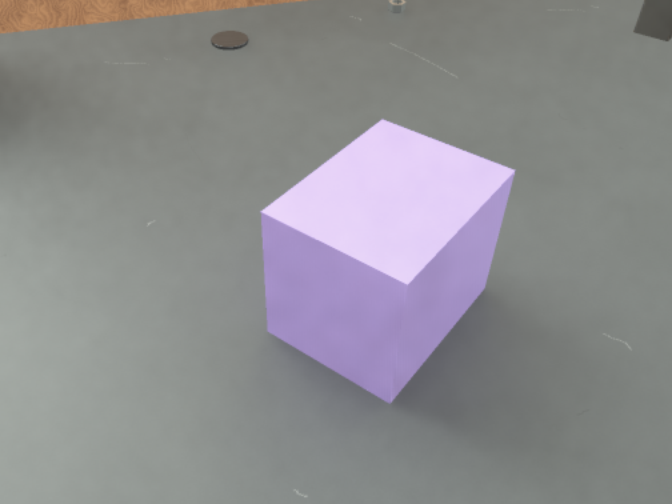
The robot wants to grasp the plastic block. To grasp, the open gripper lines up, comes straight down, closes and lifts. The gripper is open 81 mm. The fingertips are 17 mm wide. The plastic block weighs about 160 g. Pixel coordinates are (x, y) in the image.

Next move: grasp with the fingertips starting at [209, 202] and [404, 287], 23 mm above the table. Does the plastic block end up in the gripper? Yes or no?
No
